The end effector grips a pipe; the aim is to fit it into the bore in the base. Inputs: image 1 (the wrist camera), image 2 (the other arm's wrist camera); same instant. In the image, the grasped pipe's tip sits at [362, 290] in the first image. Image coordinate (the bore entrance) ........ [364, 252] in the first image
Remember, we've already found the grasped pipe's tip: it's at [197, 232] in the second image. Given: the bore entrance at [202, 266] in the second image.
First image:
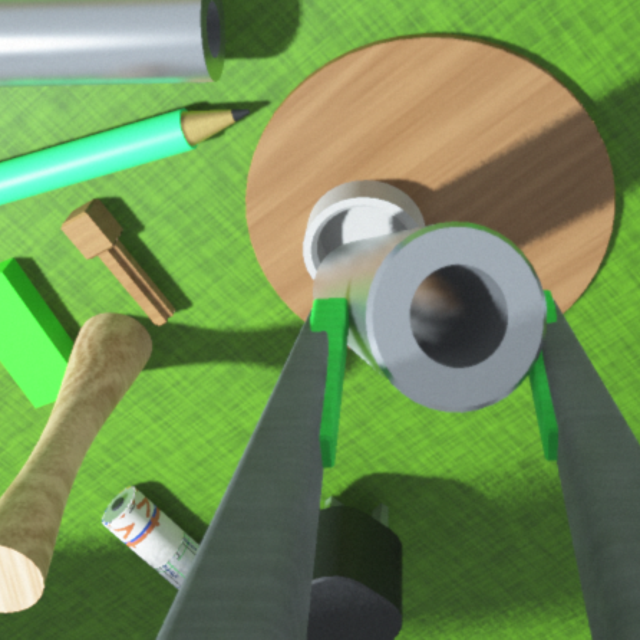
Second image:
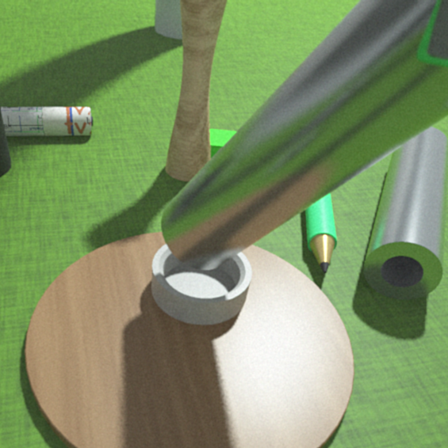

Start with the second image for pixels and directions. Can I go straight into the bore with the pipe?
No. Tilt the pipe's tail end 26° left and 22° farther from the camera, pivoting on its leading end. Shift the pipe 4 mm right and 1 mm closer to the camera. Then slide it straight in.
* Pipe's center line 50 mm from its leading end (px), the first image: [384, 296]
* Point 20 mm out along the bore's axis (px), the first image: [361, 283]
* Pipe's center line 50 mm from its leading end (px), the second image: [270, 171]
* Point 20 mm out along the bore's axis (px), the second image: [207, 230]
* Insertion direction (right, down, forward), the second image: [-0.08, 0.72, 0.69]
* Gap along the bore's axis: 18 mm
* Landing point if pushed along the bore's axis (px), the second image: [194, 263]
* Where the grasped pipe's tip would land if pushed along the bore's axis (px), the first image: [365, 262]
